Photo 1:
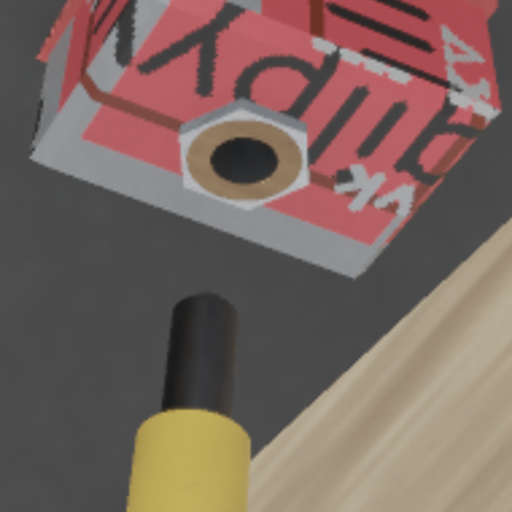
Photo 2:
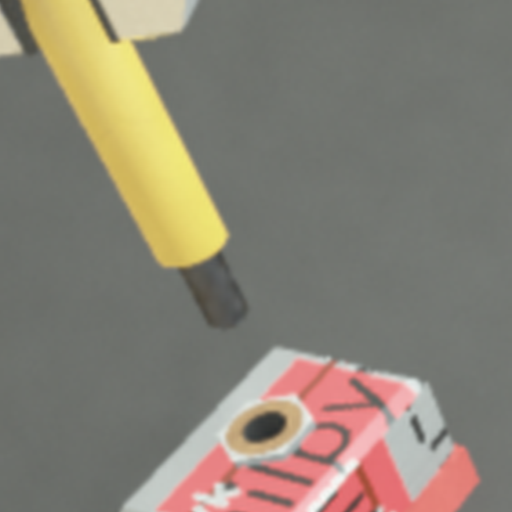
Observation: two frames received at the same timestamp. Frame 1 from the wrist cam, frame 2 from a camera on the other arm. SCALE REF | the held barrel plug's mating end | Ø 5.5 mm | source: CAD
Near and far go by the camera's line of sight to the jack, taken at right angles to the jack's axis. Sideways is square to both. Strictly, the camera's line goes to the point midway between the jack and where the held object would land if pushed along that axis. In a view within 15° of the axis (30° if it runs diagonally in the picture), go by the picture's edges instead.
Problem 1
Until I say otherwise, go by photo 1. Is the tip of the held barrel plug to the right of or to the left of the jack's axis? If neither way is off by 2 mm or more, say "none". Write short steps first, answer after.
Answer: Tip at (206, 306), jack at (244, 160)
Gap along the axis ≈ 15.6 mm
Pushed straight in, it lands at (214, 150)
Its miss has a component of 30.2 px left
Scale that way ≈ 10.86 px/mm
Offset = 30.2 / 10.86 = 2.8 mm
So: Left
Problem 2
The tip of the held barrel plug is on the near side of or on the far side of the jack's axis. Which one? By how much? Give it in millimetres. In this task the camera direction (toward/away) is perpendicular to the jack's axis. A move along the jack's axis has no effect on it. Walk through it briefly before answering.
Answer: Photo 1: tip at (206, 306), jack at (244, 160)
Photo 2: tip at (230, 319), jack at (264, 427)
Let g be the gap along the axis, d the offset away from photo 1's camera, and s the offset to the right in photo 1
s ≈ -2.8 mm
In photo 1 it looks 11.1 mm out along the axis: 0.77 g + 0.64 d + 0.01 s = 11.1
In photo 2 it looks 2.4 mm across the axis (right is positive): -0.87 d - 0.5 s = 2.4
Solving: g = 15.4 mm, d = -1.1 mm
So: Near side, 1.1 mm
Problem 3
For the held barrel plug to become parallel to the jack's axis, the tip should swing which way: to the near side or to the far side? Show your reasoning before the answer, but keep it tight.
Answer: Tip at (206, 306)
10 mm back along its center line: (194, 429)
If it were straight, that would be at (200, 427)
The difference has a component of 3.2 px to the far side
At about 8.05 px/mm, that's 3.2 / 8.05 = 0.4 mm
Its back end leans asin(0.4 / 10) = 2° that way, so its tip points to the near side
So: Far side
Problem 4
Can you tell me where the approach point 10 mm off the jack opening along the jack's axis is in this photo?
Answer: (241, 257)
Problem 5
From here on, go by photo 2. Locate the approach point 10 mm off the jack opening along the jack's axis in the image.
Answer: (234, 369)
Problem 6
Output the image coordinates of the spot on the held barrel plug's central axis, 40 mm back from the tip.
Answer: (72, 18)
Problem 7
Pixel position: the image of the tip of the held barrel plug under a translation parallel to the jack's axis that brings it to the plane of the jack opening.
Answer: (277, 412)
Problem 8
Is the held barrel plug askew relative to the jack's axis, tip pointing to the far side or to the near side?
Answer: Near side
